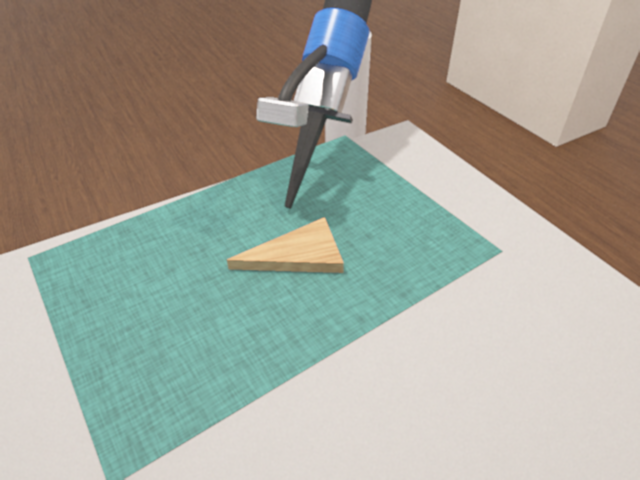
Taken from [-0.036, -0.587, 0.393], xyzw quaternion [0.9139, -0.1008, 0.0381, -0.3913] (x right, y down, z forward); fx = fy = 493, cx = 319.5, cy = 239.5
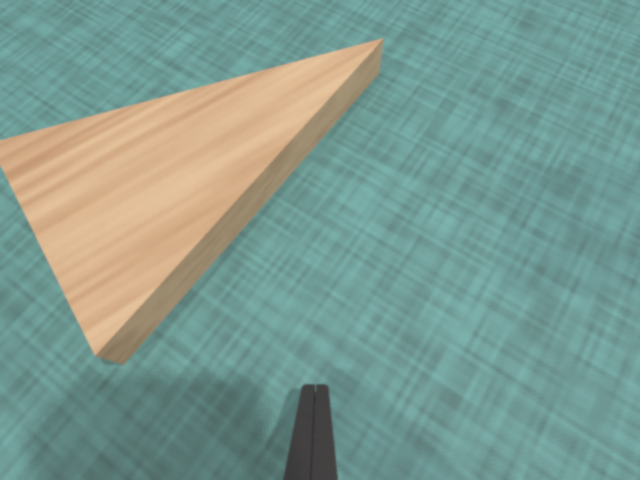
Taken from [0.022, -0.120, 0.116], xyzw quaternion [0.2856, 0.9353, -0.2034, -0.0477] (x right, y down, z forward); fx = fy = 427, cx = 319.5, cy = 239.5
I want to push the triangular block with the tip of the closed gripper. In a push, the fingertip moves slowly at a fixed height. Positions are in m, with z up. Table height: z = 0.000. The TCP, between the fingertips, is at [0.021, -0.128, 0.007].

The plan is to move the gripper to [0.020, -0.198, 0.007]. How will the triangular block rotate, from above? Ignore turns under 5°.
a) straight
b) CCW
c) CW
a

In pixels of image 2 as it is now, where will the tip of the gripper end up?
[187, 186]

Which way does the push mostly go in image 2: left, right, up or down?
up

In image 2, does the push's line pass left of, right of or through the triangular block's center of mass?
Through it
